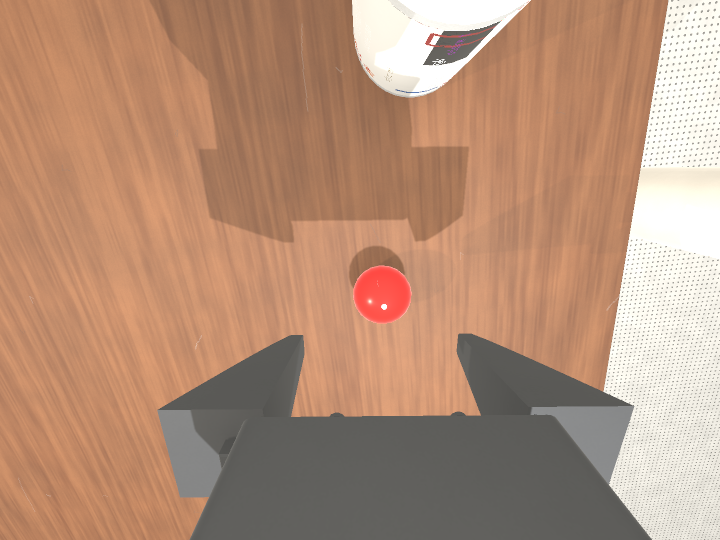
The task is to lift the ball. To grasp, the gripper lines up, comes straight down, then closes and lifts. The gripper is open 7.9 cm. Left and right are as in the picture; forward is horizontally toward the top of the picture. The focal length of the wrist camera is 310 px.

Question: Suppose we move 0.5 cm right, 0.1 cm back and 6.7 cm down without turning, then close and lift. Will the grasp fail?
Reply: No.
